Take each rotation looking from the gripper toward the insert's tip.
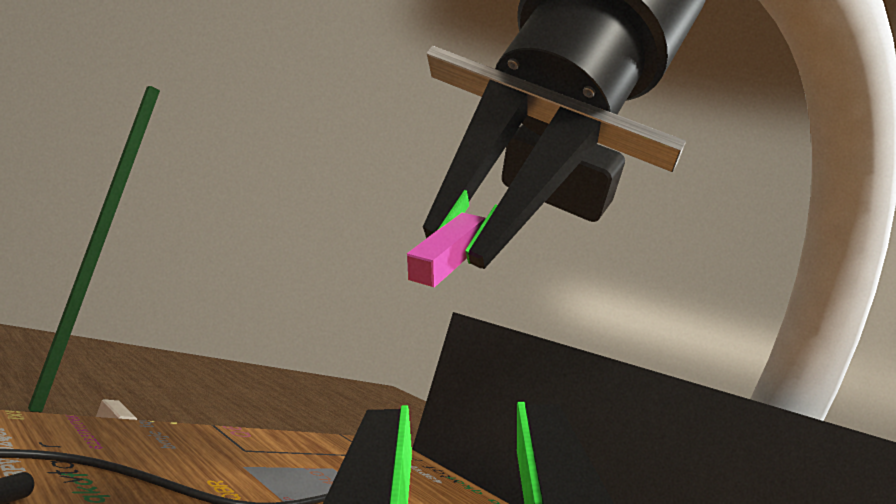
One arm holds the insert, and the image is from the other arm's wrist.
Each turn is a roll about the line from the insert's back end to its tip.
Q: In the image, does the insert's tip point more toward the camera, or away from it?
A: Toward

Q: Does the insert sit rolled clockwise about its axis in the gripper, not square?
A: Yes

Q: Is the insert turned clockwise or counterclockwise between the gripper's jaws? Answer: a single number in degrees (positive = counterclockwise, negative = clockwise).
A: -14.0
